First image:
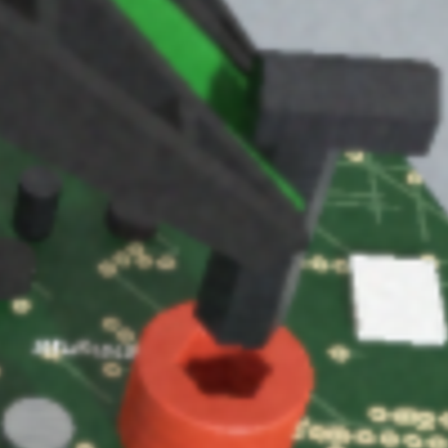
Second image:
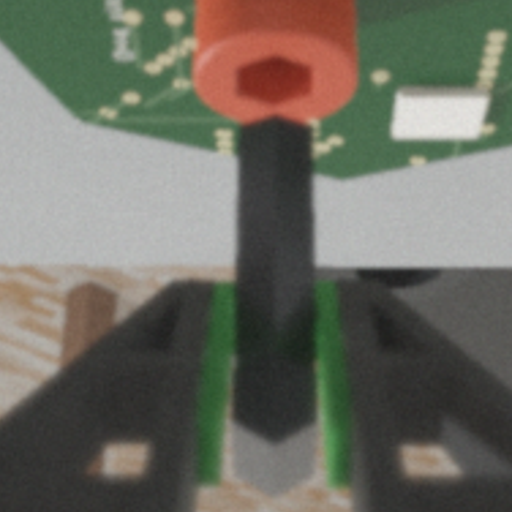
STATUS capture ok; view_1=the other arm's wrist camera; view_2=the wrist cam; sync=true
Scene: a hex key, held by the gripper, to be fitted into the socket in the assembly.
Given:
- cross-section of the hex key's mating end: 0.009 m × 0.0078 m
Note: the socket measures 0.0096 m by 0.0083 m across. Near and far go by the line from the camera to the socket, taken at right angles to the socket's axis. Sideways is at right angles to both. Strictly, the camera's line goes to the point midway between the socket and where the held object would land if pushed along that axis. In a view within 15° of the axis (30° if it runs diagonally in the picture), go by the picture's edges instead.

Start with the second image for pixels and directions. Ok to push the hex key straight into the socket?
Yes. It's lined up and straight, so guide it straight in.
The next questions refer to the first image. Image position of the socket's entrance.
(224, 363)
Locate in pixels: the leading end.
(236, 321)
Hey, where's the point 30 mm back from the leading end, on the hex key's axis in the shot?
(303, 105)
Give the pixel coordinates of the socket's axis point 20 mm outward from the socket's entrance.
(265, 230)
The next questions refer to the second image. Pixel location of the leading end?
(275, 133)
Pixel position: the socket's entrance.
(275, 82)
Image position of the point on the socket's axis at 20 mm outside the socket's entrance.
(274, 249)
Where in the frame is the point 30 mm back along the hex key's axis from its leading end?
(274, 408)
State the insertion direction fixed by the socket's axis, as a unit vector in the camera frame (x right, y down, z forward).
[0.00, -0.85, 0.52]
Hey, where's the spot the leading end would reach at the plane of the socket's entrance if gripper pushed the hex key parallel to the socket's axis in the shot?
(276, 82)
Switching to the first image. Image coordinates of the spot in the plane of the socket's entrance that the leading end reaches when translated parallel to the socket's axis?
(223, 362)
